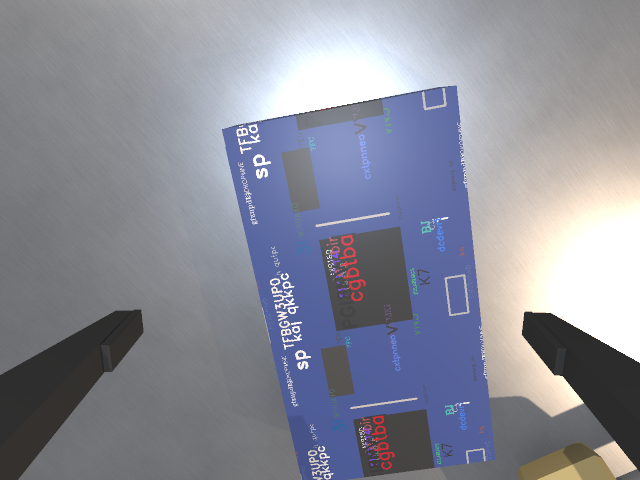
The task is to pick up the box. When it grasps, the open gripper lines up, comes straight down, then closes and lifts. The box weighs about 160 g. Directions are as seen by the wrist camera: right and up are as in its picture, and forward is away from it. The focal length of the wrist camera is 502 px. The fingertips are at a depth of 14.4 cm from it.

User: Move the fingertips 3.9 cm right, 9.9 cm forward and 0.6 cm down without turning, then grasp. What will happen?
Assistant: A finger hits the box on the way in.

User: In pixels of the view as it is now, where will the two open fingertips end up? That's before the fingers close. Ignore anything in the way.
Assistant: (295, 300) and (520, 301)
